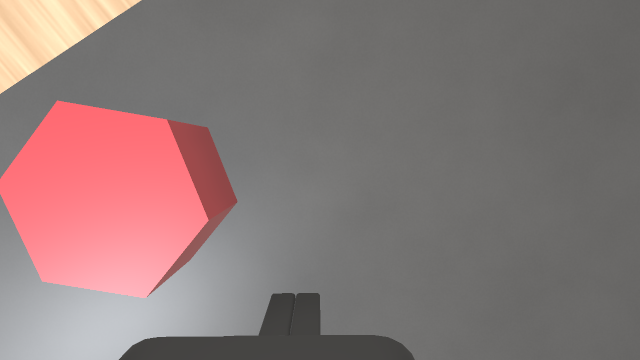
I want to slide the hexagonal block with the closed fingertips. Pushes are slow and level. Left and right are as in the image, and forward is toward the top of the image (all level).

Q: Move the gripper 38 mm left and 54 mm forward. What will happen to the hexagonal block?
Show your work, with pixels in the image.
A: The push goes from (296, 310) to (195, 176).
In the image, it goes mostly up.
The center of mass is at (135, 194). Projected to the push's height, it's at (145, 192).
The push's line passes right of the center of mass.
Pushing up, right of the center of mass, turns it counterclockwise.
Answer: It slides, and turns counterclockwise by about 30° (seen from above).
